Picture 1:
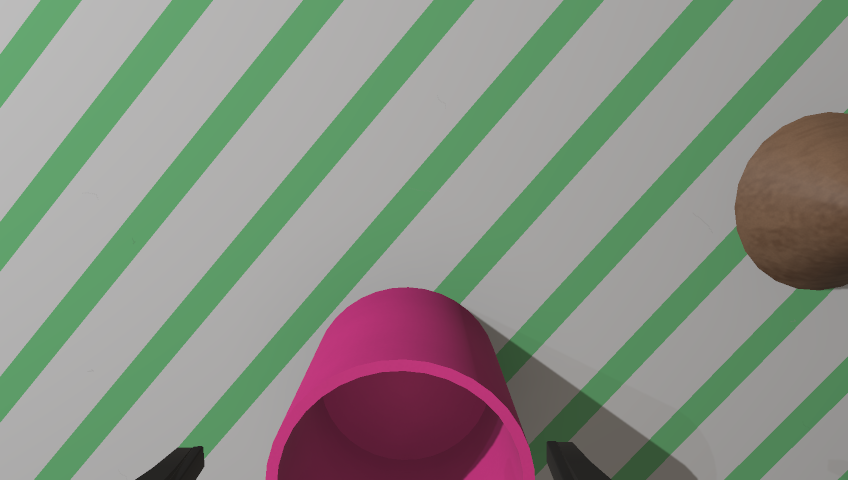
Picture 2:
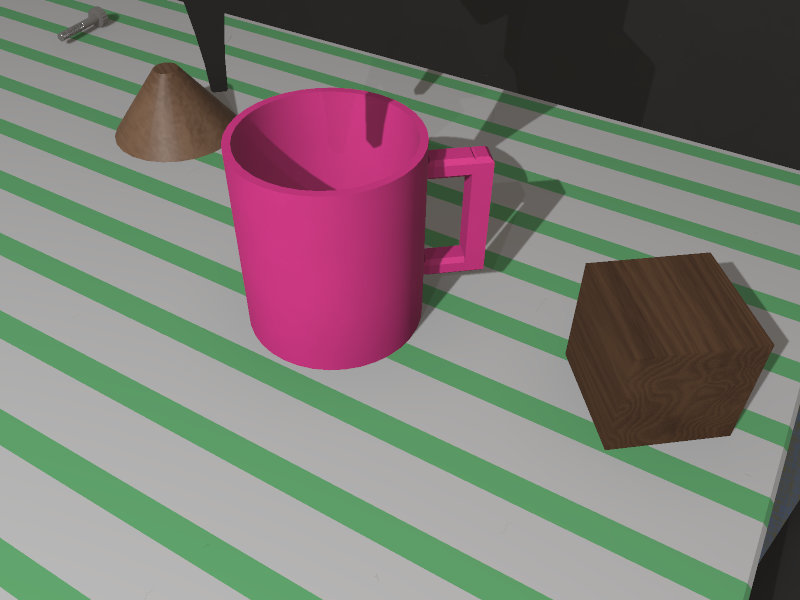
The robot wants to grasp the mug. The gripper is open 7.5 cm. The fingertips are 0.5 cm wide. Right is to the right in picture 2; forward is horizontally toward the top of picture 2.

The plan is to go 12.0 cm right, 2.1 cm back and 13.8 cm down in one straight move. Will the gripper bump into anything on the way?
Yes
